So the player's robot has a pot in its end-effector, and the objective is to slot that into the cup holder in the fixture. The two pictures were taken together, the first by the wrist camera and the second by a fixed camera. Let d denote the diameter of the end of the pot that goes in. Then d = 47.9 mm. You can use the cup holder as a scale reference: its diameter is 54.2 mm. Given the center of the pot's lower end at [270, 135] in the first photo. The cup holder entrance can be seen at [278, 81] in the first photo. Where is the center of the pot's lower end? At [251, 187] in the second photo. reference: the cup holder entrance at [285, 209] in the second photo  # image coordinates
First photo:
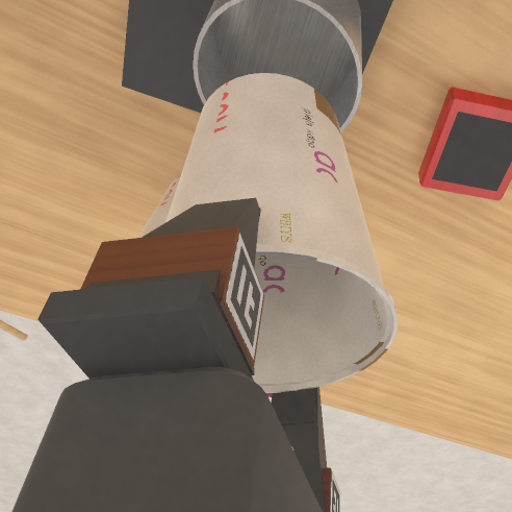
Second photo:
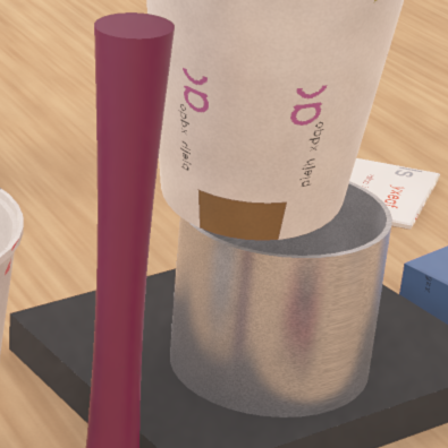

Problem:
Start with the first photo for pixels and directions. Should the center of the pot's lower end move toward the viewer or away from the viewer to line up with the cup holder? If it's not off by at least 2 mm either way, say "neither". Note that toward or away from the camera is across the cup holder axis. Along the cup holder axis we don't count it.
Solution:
toward

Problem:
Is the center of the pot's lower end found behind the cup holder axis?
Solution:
yes

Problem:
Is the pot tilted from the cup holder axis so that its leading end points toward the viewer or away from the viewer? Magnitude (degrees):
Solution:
toward, 6°

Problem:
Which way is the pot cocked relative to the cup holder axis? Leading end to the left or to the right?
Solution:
left
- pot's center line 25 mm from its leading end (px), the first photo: [269, 186]
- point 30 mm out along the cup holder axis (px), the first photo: [269, 128]
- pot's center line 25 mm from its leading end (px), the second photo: [260, 105]
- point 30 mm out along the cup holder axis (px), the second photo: [296, 107]
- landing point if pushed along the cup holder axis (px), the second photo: [248, 223]
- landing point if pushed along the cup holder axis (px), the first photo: [273, 119]
